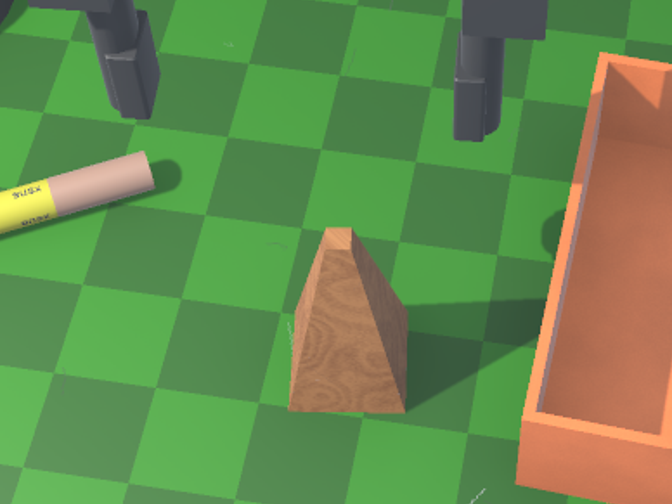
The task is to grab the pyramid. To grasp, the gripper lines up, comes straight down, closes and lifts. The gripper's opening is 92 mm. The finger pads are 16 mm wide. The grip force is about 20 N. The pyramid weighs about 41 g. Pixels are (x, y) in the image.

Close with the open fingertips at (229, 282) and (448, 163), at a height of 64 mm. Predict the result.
It slips out as the fingers close.
